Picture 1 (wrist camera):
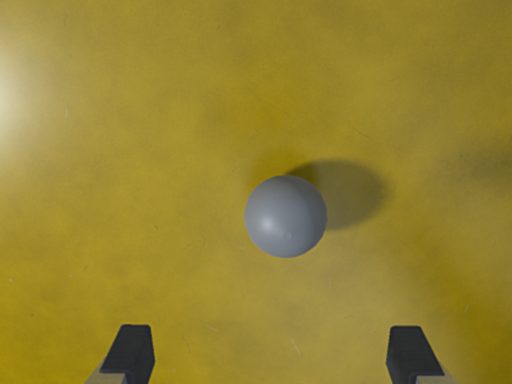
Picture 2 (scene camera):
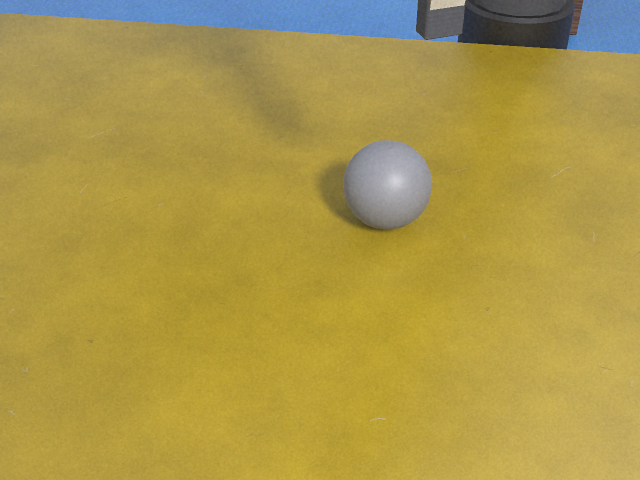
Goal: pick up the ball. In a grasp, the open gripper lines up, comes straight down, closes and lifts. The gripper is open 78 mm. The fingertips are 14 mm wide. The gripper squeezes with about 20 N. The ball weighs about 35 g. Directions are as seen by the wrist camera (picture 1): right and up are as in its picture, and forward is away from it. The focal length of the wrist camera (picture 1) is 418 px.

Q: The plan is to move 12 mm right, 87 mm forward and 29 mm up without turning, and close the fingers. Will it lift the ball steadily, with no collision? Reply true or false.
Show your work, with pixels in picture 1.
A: Open fingertips: (213, 231) and (358, 231)
Their height above the table: 42 mm
Way in: clear.
The fingers overlap it by 6 mm from their tips.
They meet a corner or a slope.
That's too steep for friction to hold.
Answer: false

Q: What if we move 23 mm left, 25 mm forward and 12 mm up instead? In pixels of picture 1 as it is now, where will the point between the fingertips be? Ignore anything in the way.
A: (208, 292)

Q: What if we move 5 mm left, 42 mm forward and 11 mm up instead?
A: (254, 284)

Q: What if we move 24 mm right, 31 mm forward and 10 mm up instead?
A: (324, 293)
